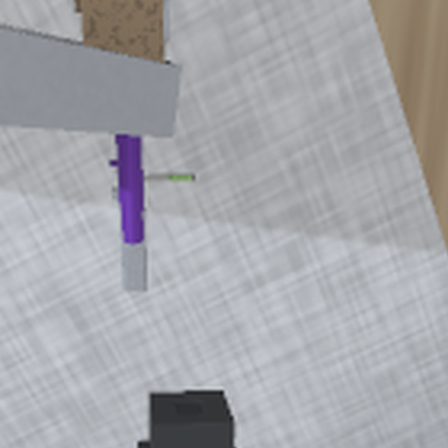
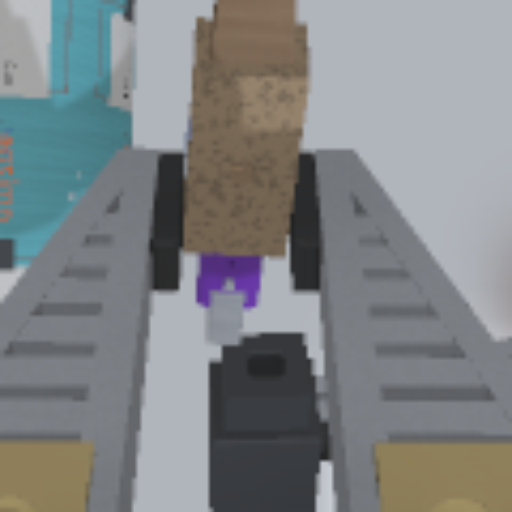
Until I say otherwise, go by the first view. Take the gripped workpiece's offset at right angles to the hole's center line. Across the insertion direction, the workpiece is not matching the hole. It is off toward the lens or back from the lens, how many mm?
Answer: Back from the lens, 4.8 mm.
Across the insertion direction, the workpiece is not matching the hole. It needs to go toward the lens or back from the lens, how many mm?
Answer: Toward the lens, 4.8 mm.
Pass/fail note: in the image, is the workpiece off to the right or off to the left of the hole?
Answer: Off to the left
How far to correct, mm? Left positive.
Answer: -5.9 mm
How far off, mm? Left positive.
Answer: 5.9 mm
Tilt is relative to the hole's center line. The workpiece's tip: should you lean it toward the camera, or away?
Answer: toward
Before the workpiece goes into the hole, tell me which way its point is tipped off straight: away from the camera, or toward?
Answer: Away
